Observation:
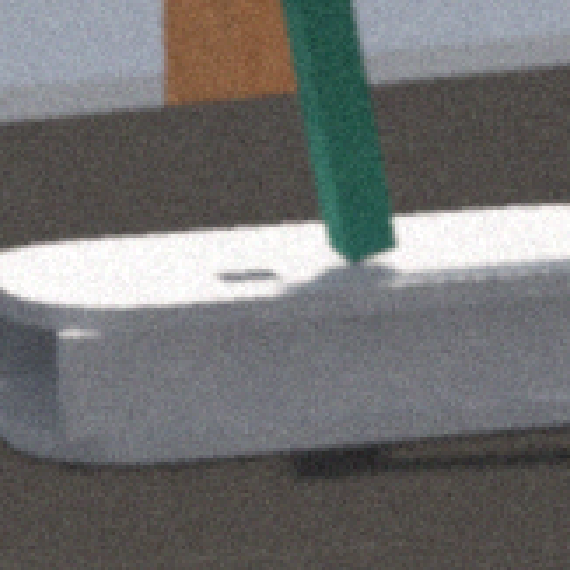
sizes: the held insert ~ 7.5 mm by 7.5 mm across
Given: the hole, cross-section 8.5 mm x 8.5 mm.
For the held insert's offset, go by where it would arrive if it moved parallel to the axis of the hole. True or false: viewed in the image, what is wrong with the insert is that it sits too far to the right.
True

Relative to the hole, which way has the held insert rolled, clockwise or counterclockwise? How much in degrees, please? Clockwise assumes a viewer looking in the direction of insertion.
Hard to tell from this view: probably between 7.0° clockwise and 24.0° counterclockwise. I'd look again from closer, or from another side.

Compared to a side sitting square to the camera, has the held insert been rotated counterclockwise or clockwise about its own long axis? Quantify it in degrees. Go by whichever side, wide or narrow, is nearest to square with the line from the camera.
Can't tell exactly from this view: somewhere between 0.0° and 30.0° counterclockwise. I'd look again from closer, or from another side.

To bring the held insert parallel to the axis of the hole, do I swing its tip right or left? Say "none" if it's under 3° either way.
left

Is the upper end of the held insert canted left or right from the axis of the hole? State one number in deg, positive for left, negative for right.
9.1

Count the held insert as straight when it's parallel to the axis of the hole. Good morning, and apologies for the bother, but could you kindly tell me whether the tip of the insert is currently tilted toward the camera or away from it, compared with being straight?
Away

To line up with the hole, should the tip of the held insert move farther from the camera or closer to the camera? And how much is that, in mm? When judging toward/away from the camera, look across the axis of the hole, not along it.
Hard to tell from this view: probably between 8 mm closer and 3 mm farther. A closer look or another angle would help.
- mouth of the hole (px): (247, 275)
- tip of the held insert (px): (363, 249)
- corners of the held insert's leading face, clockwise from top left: (332, 249), (376, 234), (395, 249), (351, 264)
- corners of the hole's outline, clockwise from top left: (208, 273), (267, 268), (286, 278), (226, 283)
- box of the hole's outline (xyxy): [208, 268, 286, 283]
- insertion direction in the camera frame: [0.02, 0.98, 0.20]
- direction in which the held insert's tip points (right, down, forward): [0.17, 0.89, 0.42]
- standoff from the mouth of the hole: 2 mm
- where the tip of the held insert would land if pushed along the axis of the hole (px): (364, 266)
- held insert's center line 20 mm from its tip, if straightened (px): (361, 105)
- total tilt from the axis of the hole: 16.4°
